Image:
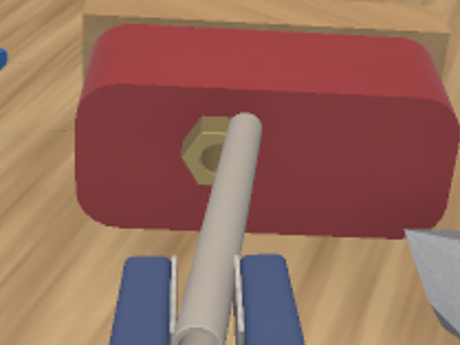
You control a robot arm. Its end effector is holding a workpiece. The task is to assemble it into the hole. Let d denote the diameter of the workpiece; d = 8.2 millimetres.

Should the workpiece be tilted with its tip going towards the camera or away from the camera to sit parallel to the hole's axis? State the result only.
Towards
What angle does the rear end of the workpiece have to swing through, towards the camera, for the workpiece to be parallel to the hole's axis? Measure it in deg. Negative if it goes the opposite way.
-11
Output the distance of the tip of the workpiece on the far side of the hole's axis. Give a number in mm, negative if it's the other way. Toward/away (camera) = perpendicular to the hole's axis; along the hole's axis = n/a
-10
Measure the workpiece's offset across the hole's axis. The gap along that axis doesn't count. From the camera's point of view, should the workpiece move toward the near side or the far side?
Toward the far side.
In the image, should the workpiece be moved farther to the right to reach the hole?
No
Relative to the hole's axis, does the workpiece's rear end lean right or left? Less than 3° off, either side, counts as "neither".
Left
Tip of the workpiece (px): x=245, y=128
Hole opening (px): x=218, y=160
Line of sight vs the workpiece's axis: 21°
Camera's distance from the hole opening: 24.7 cm
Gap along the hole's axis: 2 mm
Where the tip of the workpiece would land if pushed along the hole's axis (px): x=245, y=124
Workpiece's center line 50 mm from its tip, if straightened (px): x=251, y=265
